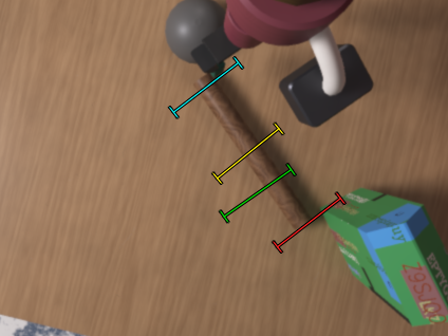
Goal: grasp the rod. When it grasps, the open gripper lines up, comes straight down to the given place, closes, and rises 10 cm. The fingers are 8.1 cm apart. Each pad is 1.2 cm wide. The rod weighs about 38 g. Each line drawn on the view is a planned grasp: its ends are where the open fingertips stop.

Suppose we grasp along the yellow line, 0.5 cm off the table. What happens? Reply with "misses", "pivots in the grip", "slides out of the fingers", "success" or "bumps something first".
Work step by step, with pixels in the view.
Open fingertips: (217, 178) and (278, 128)
Way in: clear.
The fingers overlap it by 1.6 cm from their tips.
Width at the pads: 2.1 cm
Once gripped, the pads press on it head-on.
Weight: about 38 g
Center of mass: (252, 150), 0.0 cm horizontally from the middle of where it's gripped
The pads can hold that.
Answer: success
